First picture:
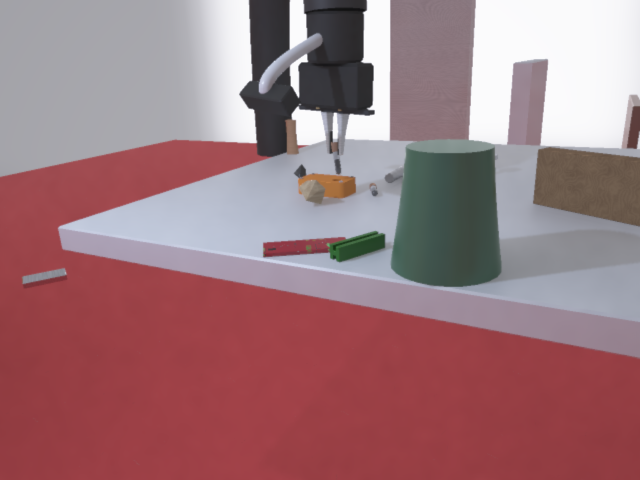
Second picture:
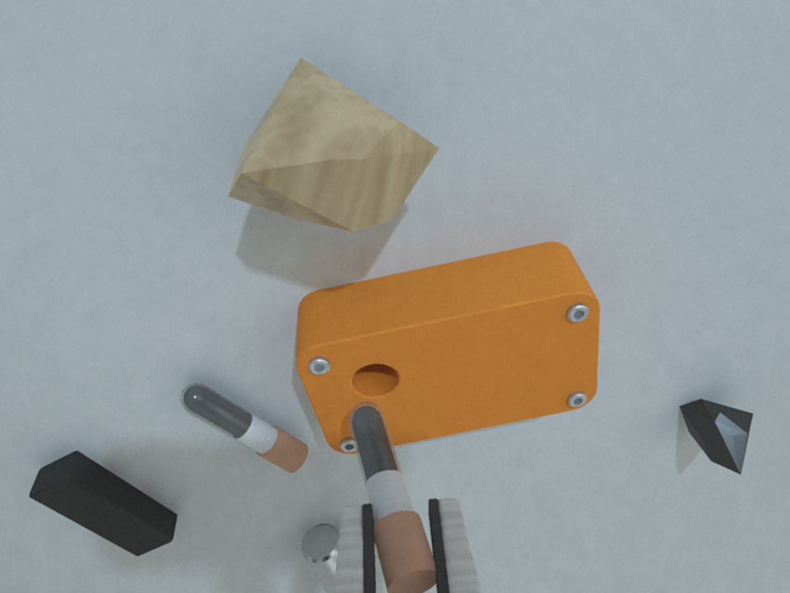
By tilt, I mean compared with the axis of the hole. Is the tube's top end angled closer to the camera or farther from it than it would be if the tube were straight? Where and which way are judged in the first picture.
It's angled farther from the camera.

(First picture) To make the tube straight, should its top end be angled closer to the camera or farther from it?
It should be angled closer to the camera.

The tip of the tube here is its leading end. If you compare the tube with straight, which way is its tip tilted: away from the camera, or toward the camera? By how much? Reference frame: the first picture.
Toward the camera, 7 degrees

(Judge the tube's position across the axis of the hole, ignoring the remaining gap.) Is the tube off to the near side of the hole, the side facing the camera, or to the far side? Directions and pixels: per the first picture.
near

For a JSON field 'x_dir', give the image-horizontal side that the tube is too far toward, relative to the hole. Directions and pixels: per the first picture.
right

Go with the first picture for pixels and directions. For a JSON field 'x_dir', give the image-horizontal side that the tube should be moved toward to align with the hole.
left

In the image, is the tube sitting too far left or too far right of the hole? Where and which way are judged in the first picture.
Right

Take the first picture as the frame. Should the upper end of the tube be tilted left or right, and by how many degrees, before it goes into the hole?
Right, 6 degrees
